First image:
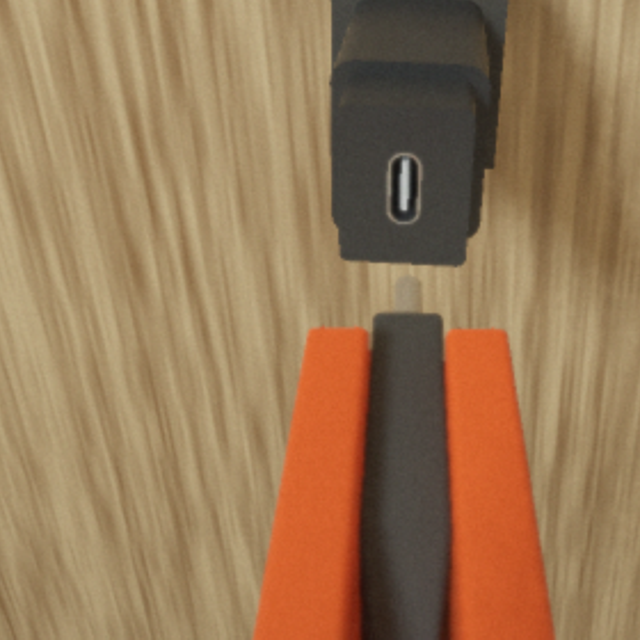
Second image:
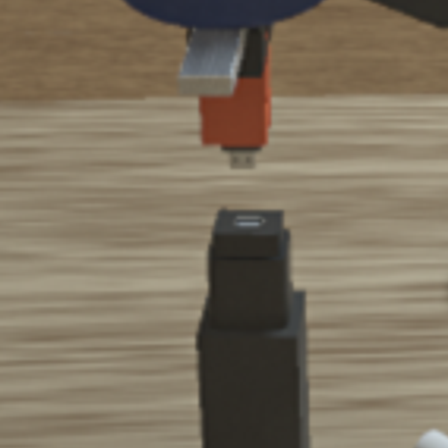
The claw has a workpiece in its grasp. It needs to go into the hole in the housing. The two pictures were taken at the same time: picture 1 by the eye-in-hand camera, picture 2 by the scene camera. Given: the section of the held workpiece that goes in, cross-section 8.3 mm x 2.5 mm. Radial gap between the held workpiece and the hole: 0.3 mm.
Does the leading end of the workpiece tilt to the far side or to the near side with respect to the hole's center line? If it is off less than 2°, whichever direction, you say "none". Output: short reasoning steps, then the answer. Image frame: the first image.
If it were straight, the workpiece would be seen about 40° from end-on
It's seen about 40° from end-on
Its back end leans 40 - 40 = 0°
Final answer: none

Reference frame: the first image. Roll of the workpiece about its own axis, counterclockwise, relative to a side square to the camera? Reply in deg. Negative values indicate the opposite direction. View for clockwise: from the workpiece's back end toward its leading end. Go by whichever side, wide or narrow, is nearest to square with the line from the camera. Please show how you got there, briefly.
Across its leading end, its midline runs from x=394, y=310 to x=421, y=310
Square to the camera, that would run from x=394, y=310 to x=421, y=310
So it's rolled about 0°
Final answer: 0

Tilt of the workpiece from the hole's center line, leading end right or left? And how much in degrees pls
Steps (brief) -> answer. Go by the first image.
Leading end at x=408, y=310
20 mm back along its center line: x=406, y=504
If it were straight, that would be at x=392, y=504
The difference has a component of 13.0 px right
At about 14.48 px/mm, that's 13.0 / 14.48 = 0.9 mm
Its back end leans asin(0.9 / 20) = 3° that way, so its leading end points left
Final answer: left, 3°

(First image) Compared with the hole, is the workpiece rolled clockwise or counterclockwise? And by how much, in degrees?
counterclockwise, 1°

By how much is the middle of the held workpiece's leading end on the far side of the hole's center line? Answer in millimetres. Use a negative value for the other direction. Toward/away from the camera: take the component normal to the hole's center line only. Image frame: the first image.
0.6

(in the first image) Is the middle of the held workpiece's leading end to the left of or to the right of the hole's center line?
right

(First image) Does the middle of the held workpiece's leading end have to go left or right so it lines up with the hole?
left

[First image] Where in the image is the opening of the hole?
x=404, y=189

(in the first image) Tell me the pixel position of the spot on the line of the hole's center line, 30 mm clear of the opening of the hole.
x=383, y=386

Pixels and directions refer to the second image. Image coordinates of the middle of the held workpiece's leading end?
x=243, y=167

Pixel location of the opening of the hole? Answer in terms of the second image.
x=248, y=221

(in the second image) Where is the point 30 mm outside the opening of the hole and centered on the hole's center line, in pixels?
x=244, y=136

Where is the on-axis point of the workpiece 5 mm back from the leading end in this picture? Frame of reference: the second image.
x=242, y=153

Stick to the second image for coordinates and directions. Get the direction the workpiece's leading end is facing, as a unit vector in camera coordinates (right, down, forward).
[-0.01, 0.94, 0.35]

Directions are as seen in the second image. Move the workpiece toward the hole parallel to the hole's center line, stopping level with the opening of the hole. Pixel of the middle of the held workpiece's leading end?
x=245, y=223

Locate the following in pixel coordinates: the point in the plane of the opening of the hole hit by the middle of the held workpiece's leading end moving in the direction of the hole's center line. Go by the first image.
x=417, y=194
